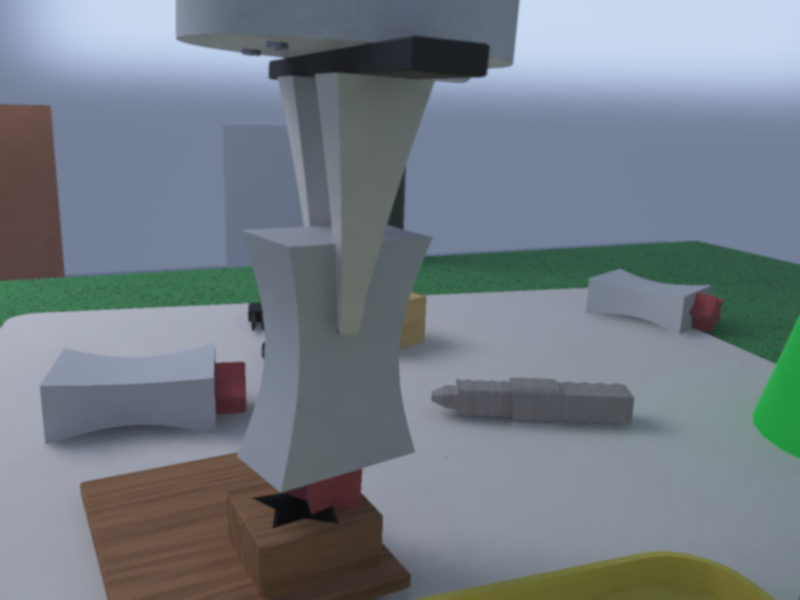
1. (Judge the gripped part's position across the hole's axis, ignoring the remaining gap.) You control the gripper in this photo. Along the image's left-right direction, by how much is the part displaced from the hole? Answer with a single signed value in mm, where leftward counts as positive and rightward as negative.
-6.7 mm

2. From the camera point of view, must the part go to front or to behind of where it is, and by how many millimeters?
To front, 3.4 mm

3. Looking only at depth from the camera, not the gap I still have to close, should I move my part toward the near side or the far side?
Toward the near side.

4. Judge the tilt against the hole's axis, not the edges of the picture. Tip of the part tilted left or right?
Left

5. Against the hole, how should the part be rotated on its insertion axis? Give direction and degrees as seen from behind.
Clockwise 10°

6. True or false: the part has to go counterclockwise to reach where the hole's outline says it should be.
False.

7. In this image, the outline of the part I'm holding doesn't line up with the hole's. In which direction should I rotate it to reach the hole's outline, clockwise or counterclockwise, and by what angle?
Clockwise, 10°.
